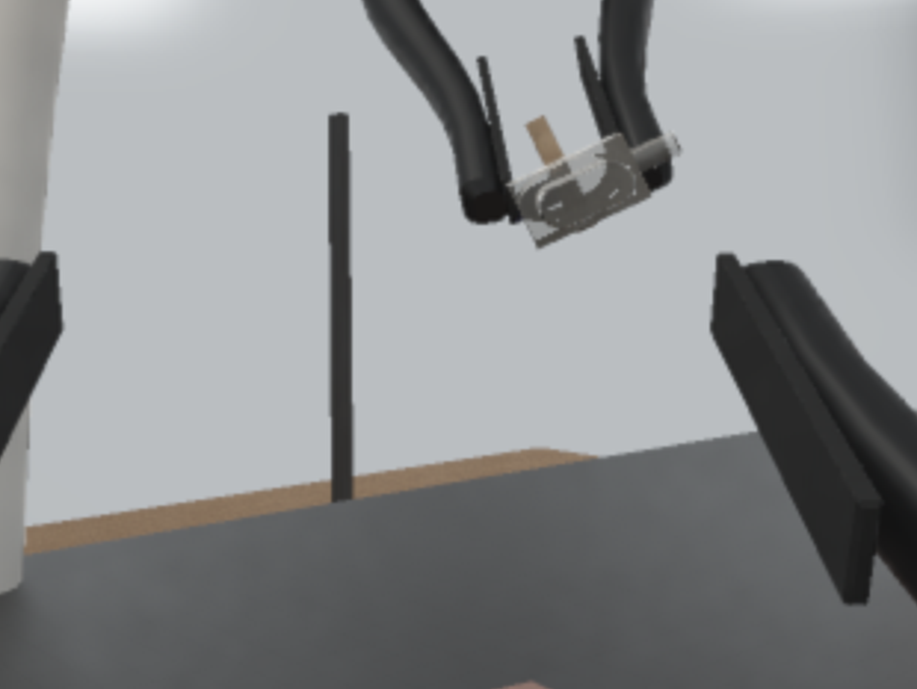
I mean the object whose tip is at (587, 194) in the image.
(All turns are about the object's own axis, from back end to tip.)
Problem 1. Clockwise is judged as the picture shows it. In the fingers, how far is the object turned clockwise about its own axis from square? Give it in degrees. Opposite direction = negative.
-14
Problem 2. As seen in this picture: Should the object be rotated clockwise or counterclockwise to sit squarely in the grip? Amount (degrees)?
14 degrees clockwise
